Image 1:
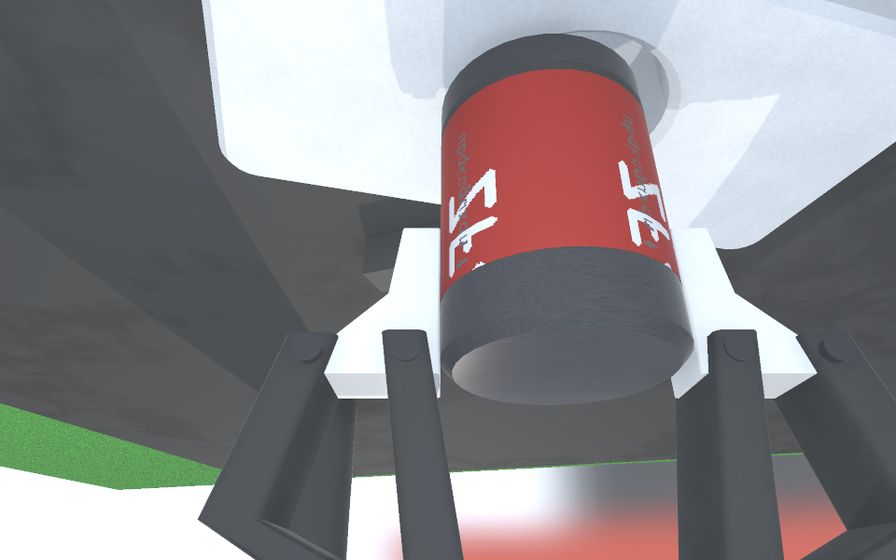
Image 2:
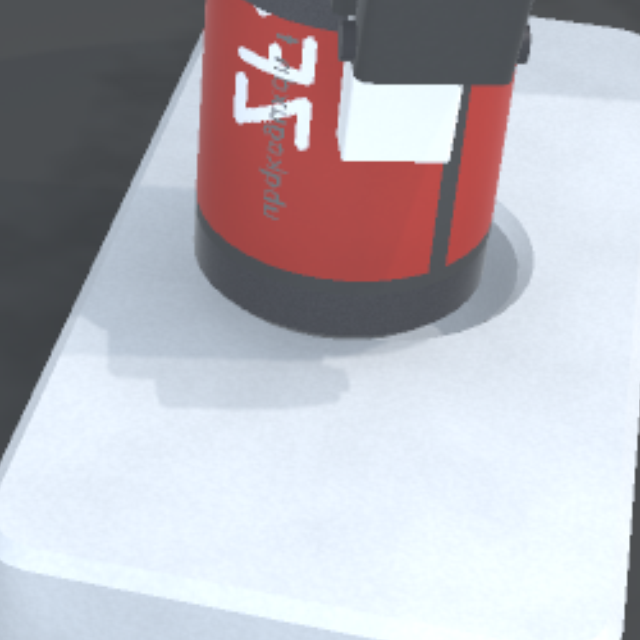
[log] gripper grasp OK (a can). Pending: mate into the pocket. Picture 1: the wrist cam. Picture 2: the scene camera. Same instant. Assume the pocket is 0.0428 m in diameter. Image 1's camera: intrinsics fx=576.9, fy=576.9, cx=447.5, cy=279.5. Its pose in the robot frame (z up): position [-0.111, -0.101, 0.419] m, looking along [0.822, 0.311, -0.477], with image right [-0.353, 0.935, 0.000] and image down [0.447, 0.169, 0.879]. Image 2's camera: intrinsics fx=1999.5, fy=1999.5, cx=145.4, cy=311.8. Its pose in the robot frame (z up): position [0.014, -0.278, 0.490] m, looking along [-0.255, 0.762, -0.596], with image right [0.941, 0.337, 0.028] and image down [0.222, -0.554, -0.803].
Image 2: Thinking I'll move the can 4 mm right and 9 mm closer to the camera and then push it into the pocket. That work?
Not yet. That move goes the wrong way. Move the can 4 mm right and 9 mm farther from the camera. Then slide it straight in.
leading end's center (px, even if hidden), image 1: [537, 108]
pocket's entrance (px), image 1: [569, 120]
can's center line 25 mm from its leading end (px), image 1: [547, 205]
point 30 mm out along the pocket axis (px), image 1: [584, 234]
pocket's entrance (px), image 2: [370, 242]
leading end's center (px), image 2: [337, 260]
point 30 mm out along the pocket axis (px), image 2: [391, 59]
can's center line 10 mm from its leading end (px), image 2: [343, 200]
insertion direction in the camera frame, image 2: [-0.03, 0.80, 0.60]
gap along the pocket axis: 2 mm
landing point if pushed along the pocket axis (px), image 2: [335, 274]
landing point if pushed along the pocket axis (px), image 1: [536, 100]

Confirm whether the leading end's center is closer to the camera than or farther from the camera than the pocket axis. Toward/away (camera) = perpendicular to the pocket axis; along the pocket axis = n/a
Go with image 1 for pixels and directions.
closer

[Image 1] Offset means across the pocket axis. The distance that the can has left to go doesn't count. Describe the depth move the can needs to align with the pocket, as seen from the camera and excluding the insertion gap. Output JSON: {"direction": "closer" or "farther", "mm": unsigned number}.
{"direction": "farther", "mm": 8}
